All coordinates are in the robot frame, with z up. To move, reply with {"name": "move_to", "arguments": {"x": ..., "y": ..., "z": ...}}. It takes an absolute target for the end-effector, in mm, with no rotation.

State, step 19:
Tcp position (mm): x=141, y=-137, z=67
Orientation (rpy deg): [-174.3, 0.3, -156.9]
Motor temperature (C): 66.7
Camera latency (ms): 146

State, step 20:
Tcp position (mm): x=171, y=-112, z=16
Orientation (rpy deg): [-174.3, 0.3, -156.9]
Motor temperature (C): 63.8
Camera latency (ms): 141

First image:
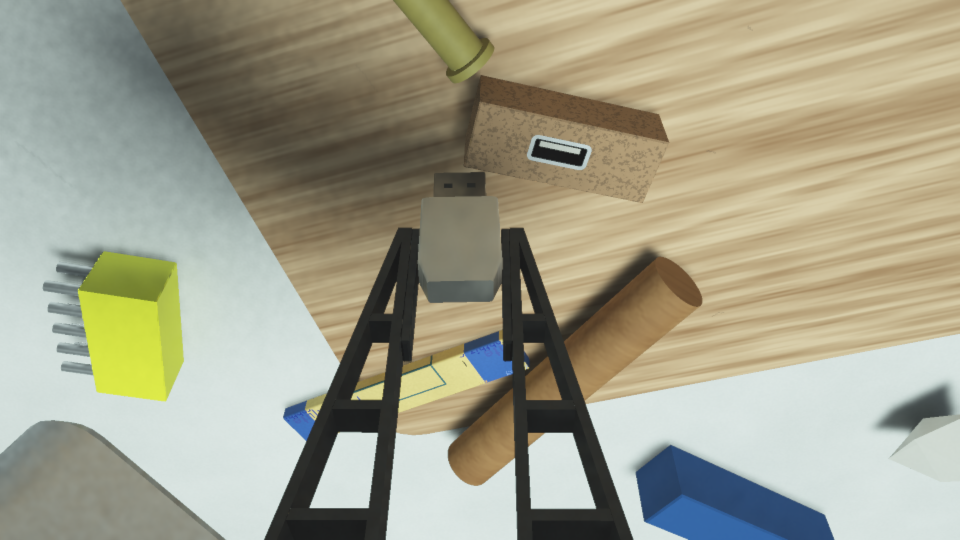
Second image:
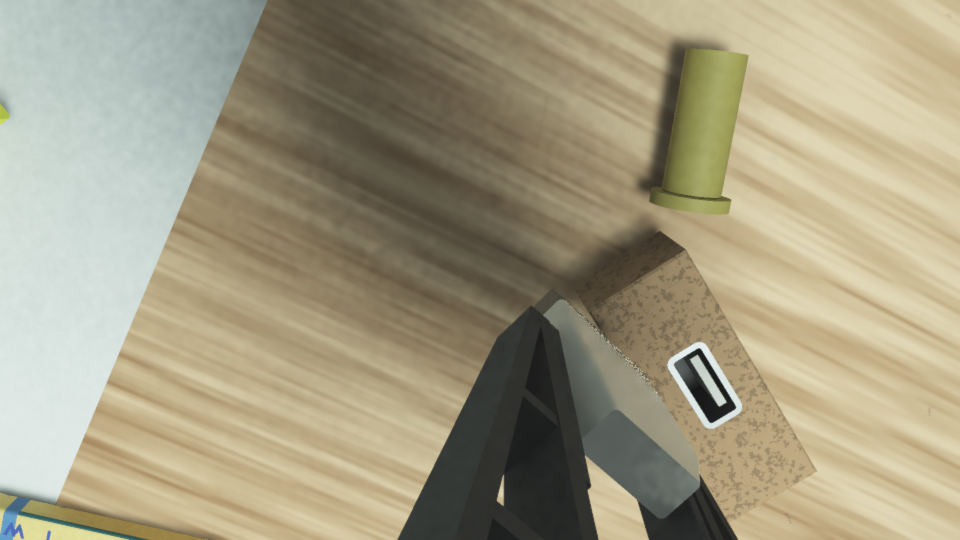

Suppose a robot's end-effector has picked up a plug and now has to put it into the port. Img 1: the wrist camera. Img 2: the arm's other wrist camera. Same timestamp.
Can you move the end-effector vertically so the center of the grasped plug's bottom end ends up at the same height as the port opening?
{"name": "move_to", "arguments": {"x": 171, "y": -112, "z": 16}}

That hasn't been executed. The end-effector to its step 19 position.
{"name": "move_to", "arguments": {"x": 141, "y": -137, "z": 67}}
